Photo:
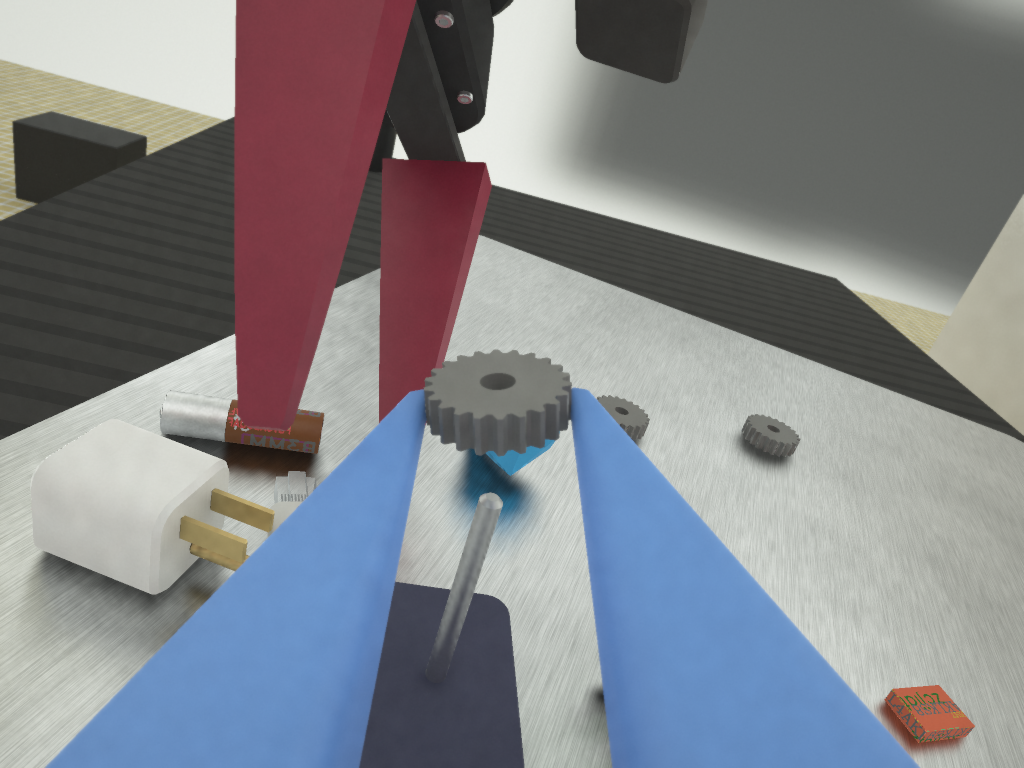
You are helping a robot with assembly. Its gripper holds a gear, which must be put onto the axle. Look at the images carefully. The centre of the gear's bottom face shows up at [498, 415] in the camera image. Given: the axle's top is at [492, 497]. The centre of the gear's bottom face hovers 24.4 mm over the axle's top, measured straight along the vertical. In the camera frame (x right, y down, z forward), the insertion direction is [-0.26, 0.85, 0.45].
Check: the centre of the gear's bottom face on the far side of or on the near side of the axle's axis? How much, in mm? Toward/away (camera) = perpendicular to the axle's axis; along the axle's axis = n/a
Near side, 9.1 mm
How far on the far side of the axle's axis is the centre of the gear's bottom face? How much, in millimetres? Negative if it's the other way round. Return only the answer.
-9.1
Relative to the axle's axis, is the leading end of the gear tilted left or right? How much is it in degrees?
Right, 16°
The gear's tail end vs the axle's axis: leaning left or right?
Left
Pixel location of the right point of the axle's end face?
[499, 499]
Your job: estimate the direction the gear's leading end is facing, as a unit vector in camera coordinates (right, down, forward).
[0.02, 0.88, 0.47]
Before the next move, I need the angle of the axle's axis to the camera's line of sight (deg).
54°
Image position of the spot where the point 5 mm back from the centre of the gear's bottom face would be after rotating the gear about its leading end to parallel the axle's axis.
[505, 392]
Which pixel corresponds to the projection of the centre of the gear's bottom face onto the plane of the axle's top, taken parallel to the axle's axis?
[467, 517]
